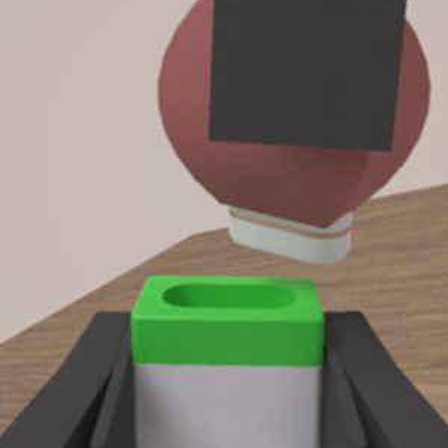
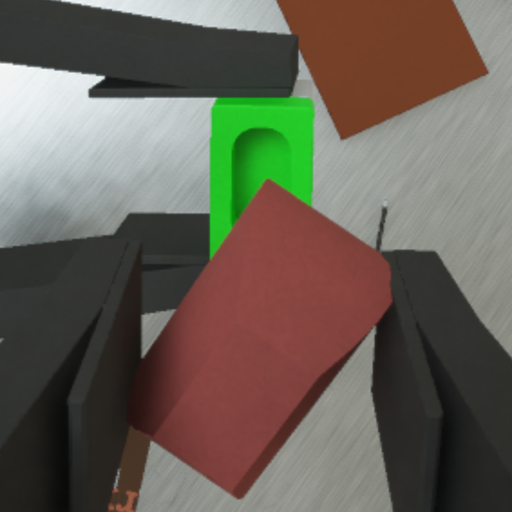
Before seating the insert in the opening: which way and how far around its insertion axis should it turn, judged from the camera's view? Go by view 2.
counterclockwise 32°
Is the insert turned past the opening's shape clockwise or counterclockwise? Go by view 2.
clockwise
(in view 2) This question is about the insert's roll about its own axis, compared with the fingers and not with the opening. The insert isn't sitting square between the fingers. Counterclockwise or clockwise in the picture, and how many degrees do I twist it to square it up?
Counterclockwise, 31°
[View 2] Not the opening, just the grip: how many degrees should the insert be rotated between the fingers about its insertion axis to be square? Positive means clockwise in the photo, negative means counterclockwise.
-31°
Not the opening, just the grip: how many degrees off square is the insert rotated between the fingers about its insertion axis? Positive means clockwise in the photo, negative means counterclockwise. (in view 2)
31°
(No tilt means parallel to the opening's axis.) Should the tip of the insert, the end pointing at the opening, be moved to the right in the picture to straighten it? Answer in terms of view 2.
No
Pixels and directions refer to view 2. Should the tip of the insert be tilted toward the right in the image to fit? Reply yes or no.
no
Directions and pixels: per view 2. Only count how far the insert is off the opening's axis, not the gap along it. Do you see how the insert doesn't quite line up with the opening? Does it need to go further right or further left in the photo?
It needs to go further left.
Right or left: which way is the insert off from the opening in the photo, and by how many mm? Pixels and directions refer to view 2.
Right, 5.4 mm
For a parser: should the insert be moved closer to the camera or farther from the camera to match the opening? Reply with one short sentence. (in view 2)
It should be moved closer to the camera.
